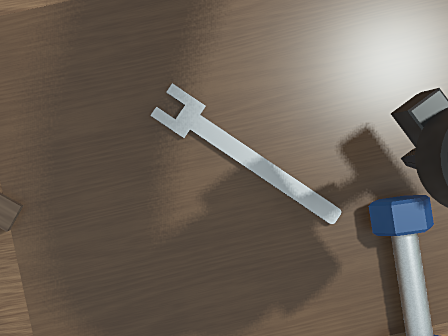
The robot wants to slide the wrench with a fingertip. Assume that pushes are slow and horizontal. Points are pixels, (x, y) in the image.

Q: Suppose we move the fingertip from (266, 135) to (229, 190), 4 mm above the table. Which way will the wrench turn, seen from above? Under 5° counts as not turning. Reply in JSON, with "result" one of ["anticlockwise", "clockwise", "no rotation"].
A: {"result": "clockwise"}
